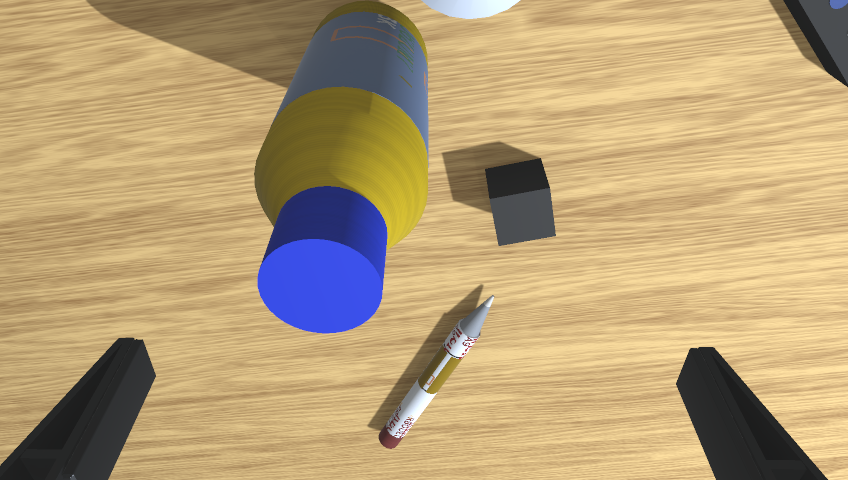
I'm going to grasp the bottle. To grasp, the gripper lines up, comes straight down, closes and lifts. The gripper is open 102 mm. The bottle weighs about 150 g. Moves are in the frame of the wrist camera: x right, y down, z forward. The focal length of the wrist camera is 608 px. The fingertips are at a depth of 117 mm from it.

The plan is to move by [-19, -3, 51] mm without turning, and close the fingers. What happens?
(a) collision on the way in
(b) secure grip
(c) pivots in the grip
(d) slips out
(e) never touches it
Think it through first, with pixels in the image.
Open fingertips: [164, 309] and [533, 315]
Their height above the table: 122 mm
Way in: clear.
Between the pads: nothing. They close 7 mm to the side of it.
Answer: e

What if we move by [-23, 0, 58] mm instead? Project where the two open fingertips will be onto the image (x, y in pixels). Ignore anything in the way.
[162, 317] and [517, 323]
